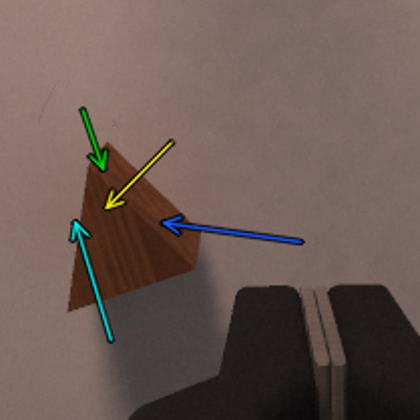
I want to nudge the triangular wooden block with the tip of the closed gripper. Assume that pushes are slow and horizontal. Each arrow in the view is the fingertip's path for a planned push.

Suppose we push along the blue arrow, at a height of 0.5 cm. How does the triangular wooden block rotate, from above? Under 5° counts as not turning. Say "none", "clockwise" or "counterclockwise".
clockwise
